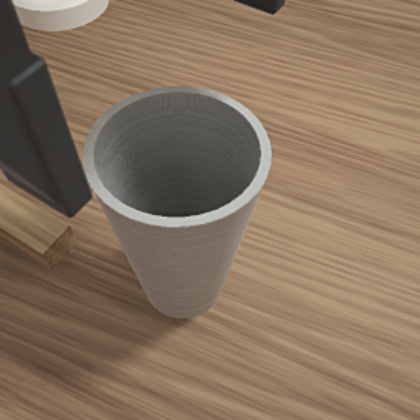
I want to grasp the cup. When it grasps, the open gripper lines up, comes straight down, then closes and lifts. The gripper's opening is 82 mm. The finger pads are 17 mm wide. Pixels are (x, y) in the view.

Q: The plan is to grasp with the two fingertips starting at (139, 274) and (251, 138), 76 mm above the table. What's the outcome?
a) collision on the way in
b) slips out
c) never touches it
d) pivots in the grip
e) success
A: e
